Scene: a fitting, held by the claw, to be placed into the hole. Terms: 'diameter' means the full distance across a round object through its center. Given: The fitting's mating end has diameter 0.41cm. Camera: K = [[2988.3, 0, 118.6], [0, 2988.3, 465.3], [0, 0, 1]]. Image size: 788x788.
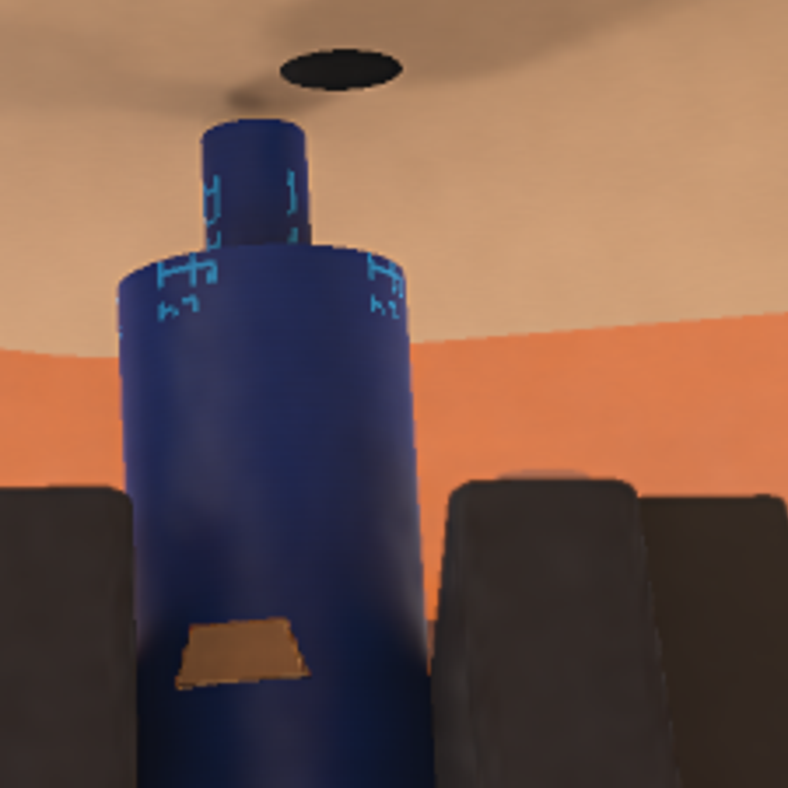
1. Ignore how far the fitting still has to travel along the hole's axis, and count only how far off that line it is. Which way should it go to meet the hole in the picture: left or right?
Right

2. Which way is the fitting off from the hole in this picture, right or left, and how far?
Left, 3.3 mm

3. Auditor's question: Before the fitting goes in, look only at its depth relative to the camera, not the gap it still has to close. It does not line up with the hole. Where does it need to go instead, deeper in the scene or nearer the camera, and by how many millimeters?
Nearer the camera, 4.2 mm

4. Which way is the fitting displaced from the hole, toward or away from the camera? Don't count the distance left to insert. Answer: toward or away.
away

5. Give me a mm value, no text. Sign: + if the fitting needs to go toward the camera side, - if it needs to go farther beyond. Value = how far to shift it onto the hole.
4.2

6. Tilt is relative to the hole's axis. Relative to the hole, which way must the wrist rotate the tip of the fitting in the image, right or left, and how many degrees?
Right, 2 degrees
